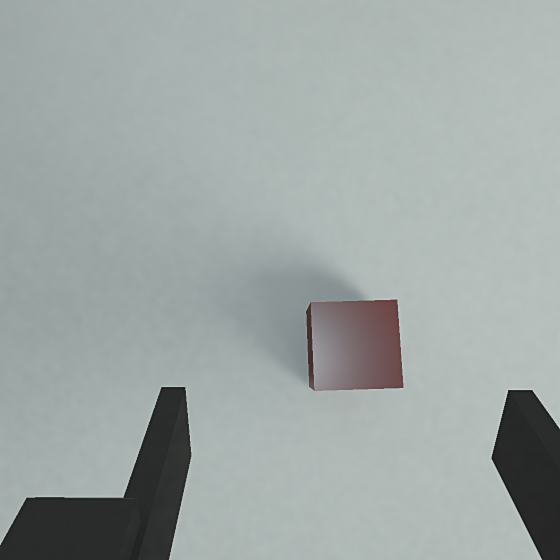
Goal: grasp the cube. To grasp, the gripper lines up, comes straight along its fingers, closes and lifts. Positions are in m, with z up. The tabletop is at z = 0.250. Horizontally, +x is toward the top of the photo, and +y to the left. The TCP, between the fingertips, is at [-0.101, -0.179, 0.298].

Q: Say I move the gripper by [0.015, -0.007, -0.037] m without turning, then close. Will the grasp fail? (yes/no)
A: no

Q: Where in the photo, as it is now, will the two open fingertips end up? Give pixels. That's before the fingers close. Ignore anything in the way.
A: [239, 349] and [461, 351]

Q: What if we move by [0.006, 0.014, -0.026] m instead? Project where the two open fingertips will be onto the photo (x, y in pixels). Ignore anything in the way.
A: [153, 383] and [396, 385]

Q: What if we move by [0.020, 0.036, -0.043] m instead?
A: [93, 331] and [305, 333]

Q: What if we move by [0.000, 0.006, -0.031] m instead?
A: [186, 407] and [424, 409]

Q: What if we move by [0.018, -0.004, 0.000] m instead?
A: [209, 327] and [509, 329]

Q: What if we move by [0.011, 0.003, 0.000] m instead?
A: [176, 366] and [480, 368]

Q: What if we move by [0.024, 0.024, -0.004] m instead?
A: [82, 299] and [370, 302]
